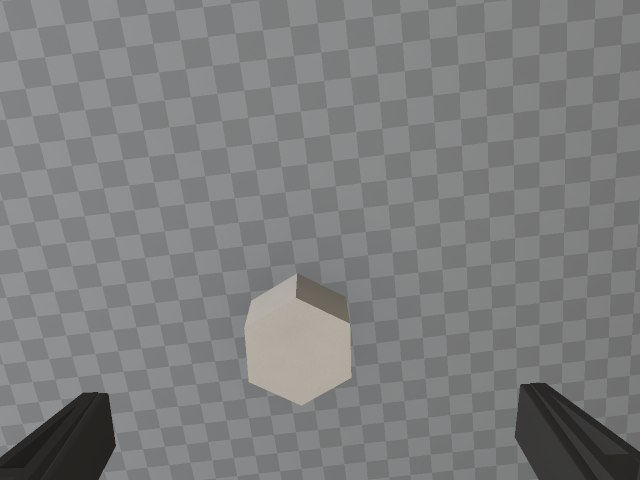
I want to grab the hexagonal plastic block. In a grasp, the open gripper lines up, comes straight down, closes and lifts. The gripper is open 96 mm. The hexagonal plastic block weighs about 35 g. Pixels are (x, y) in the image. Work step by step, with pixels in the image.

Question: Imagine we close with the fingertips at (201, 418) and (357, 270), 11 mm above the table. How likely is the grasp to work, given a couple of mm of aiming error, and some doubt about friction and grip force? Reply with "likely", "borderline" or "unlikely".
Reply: Way in: clear.
The fingers overlap it by 15 mm from their tips.
Width at the pads: 43 mm
Once gripped, the pads press on it about 5° from head-on.
Weight: about 35 g
Center of mass: (299, 337), 3 mm horizontally from the middle of where it's gripped
The pads can hold that.
Answer: likely
